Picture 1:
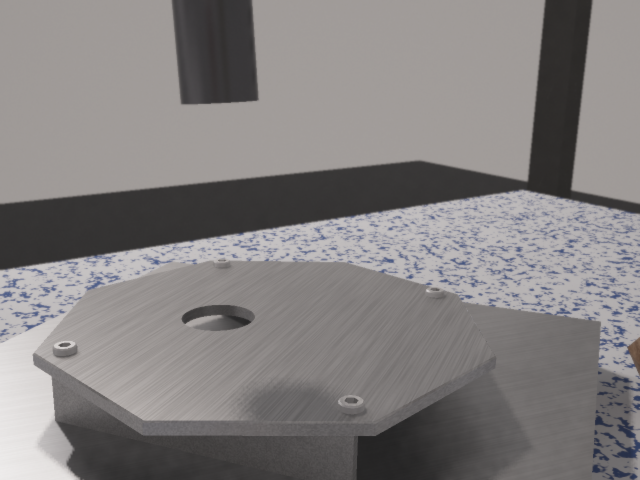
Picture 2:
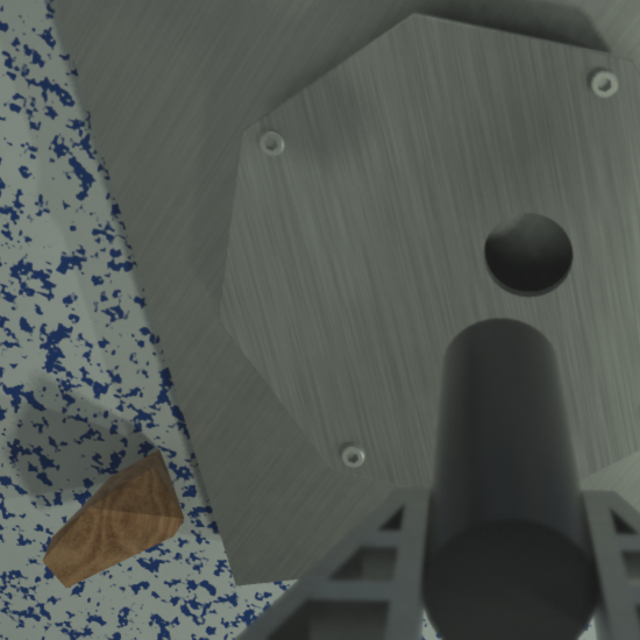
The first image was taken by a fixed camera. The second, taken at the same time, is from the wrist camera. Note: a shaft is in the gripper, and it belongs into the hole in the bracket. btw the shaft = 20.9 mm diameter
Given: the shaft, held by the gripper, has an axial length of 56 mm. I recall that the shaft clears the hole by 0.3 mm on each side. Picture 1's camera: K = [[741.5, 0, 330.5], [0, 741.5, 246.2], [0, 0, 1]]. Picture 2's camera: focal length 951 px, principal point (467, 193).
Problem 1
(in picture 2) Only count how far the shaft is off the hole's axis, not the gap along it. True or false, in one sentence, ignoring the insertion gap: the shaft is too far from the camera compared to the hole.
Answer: False, it is not too far from the camera.
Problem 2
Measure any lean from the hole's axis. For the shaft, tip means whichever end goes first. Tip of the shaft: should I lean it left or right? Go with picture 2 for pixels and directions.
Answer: Right.
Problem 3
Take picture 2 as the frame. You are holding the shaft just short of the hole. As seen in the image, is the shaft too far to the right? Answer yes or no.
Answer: No
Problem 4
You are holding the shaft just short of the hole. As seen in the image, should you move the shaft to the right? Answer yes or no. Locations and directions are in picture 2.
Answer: Yes
